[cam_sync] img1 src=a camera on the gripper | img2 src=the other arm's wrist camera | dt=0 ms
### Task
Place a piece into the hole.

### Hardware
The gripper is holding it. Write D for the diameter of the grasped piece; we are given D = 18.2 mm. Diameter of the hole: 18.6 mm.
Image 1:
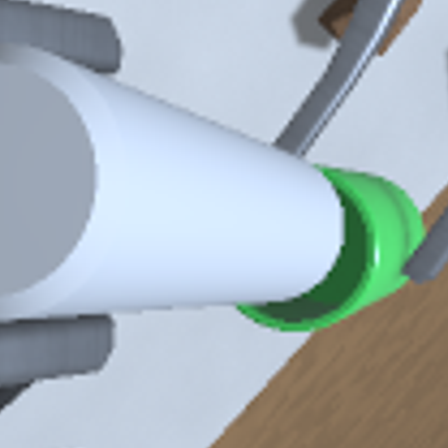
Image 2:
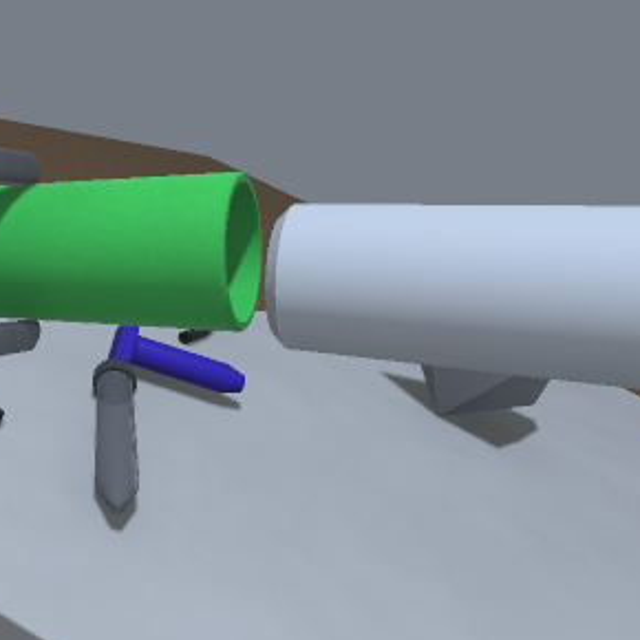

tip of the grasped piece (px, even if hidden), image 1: (269, 226)
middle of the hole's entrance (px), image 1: (291, 247)
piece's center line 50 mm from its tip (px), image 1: (147, 206)
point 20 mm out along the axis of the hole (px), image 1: (259, 252)
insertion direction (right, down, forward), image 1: [0.36, 0.02, 0.93]
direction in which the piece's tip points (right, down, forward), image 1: [0.38, 0.07, 0.92]
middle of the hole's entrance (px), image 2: (244, 251)
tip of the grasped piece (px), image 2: (280, 275)
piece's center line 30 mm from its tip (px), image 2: (587, 294)
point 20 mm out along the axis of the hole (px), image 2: (422, 251)
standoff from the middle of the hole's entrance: 4.6 mm
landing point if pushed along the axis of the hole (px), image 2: (242, 275)
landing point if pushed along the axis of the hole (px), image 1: (276, 226)
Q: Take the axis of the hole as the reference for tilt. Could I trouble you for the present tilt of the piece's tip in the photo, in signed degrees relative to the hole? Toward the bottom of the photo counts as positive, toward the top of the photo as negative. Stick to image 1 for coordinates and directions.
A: +3°
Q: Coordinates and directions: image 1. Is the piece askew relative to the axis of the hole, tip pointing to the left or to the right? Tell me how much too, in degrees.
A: right, 1 deg
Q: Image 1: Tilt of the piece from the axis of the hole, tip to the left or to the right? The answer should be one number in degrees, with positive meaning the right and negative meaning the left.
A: 1
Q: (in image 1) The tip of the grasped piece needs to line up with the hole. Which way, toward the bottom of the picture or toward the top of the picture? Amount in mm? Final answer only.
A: down, 2.6 mm
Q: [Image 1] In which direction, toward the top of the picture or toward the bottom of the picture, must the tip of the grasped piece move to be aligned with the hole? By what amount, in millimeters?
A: down, 2.6 mm
